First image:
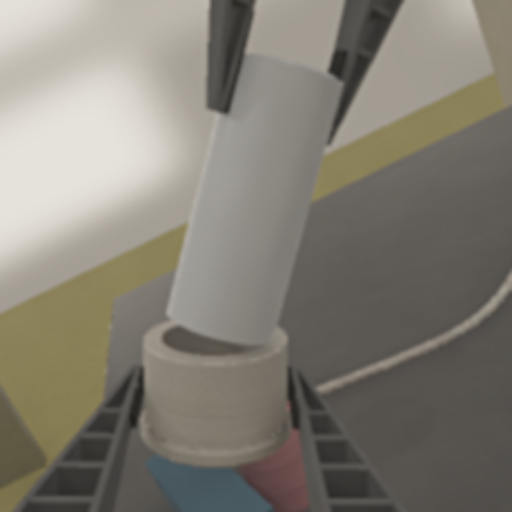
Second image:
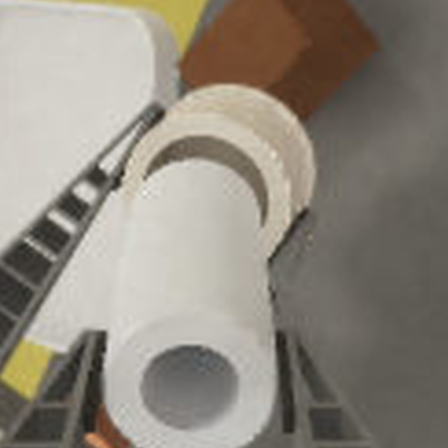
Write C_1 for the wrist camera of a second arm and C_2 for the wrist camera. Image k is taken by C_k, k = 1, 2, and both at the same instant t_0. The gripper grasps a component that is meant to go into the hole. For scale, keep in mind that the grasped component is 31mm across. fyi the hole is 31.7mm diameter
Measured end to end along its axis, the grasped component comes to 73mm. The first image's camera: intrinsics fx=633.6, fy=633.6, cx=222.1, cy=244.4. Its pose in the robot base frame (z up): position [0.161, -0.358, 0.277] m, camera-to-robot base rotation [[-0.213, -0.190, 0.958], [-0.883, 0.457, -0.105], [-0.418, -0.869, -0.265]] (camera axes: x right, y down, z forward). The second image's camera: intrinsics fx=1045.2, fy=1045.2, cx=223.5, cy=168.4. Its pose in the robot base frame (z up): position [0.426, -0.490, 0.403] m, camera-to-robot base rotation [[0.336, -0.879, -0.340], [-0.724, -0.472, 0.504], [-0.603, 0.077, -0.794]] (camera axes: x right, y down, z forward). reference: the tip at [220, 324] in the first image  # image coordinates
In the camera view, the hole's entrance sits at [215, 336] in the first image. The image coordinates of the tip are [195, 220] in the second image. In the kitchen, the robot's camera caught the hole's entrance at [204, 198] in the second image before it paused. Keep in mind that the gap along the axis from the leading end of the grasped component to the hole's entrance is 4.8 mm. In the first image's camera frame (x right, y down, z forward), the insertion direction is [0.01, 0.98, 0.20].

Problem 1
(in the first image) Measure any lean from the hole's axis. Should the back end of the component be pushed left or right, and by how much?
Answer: Left, 15°
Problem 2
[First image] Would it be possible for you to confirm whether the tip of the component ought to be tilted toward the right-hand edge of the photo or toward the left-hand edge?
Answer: It ought to be tilted toward the right-hand edge.
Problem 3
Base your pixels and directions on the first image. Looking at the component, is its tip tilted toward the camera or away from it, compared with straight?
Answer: toward
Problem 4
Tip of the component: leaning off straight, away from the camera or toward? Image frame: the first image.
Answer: Toward
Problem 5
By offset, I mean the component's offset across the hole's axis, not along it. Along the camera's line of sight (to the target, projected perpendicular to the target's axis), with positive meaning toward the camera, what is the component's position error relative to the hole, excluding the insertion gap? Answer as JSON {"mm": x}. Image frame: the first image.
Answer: {"mm": 4}
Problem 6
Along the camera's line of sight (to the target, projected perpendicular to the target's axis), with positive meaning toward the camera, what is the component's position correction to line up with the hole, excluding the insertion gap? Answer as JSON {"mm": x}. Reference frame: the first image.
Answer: {"mm": -4}
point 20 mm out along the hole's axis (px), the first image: [214, 269]
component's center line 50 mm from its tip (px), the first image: [265, 152]
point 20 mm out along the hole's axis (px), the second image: [181, 225]
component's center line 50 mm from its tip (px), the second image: [192, 323]
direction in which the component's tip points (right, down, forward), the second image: [-0.01, -0.35, 0.94]
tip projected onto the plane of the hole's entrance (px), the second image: [200, 214]
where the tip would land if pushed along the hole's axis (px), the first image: [220, 340]
